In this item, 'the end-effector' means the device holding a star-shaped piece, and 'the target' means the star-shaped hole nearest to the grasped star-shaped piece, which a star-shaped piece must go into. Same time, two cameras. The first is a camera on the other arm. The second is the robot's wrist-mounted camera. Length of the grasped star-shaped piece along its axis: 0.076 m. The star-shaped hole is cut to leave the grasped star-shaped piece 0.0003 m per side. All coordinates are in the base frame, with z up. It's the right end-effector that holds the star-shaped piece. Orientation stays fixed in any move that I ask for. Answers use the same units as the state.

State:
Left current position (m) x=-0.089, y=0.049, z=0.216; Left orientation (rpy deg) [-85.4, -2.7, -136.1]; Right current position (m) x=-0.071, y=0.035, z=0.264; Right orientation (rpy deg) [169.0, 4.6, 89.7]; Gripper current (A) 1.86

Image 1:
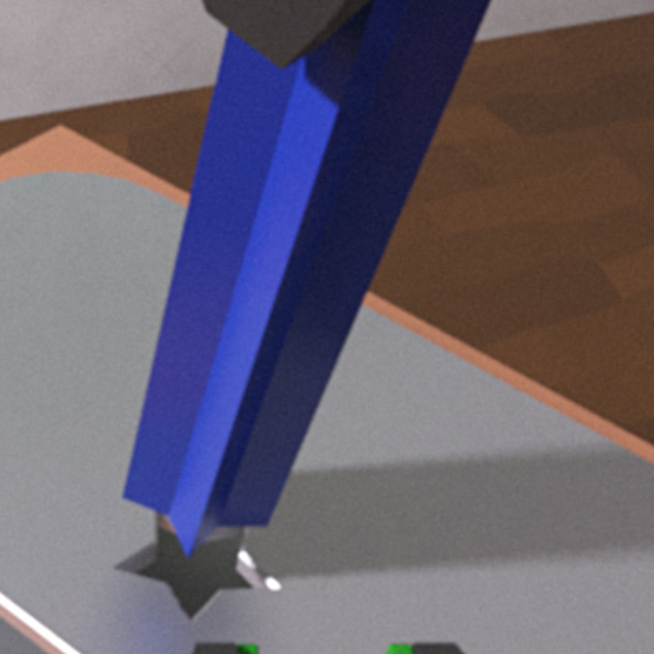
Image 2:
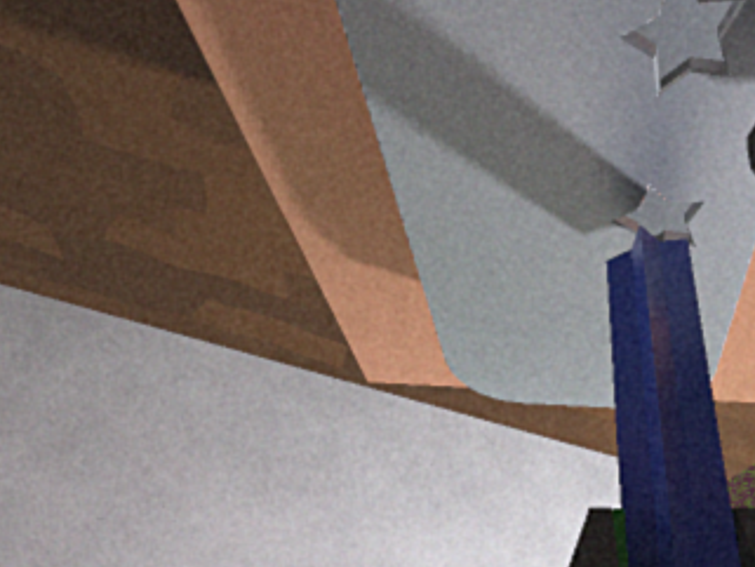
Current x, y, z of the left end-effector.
x=-0.089, y=0.049, z=0.216
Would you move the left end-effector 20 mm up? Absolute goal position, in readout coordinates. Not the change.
x=-0.089, y=0.049, z=0.236
